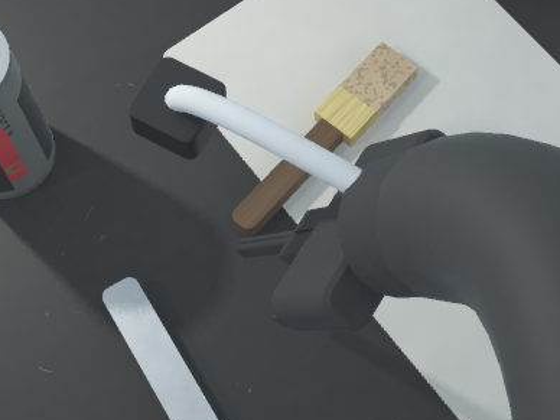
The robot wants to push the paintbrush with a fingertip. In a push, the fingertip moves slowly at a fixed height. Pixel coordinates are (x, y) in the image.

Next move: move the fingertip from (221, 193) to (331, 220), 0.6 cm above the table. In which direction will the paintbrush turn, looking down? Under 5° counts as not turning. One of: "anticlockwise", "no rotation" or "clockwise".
anticlockwise

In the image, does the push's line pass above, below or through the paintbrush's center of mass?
Below it

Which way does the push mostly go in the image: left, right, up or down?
right
